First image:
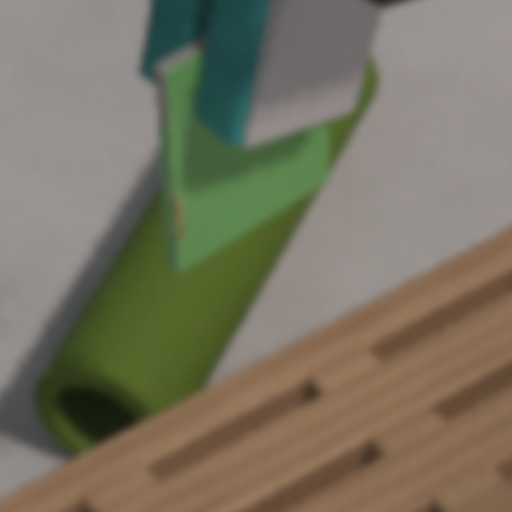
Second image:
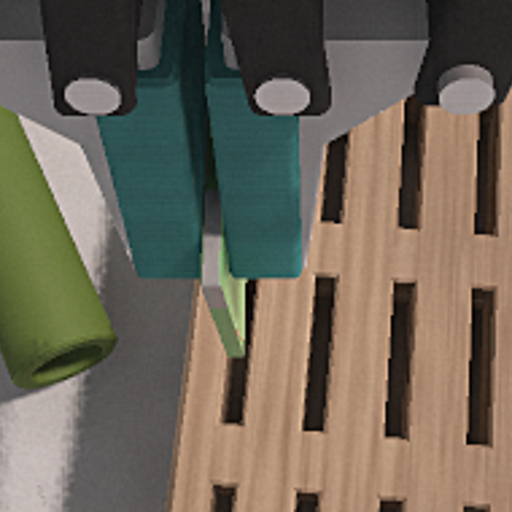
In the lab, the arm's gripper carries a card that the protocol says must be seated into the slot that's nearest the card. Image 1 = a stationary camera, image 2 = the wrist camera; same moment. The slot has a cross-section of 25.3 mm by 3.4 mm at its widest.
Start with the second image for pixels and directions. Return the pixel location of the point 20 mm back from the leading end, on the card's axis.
(224, 213)

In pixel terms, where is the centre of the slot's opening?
(238, 344)

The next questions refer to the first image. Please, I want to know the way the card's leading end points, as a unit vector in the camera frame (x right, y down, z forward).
[0.07, 0.80, 0.60]

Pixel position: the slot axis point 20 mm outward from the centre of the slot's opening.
(229, 314)

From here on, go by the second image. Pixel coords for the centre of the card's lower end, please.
(238, 266)

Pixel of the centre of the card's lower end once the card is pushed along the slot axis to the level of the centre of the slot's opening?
(254, 334)

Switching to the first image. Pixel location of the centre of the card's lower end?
(249, 223)

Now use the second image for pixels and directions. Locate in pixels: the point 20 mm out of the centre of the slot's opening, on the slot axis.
(229, 311)

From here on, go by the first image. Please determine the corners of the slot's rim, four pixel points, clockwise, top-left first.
(144, 463), (306, 375), (322, 391), (159, 480)

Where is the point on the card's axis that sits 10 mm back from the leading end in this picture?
(246, 162)

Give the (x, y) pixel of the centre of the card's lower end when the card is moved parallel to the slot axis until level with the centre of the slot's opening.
(256, 431)

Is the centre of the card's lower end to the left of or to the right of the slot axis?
Right

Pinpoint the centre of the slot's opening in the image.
(234, 427)

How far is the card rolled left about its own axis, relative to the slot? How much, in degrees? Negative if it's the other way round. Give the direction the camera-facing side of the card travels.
-5

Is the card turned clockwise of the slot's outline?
No.

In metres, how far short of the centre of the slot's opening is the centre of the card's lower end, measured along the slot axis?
0.0363 m
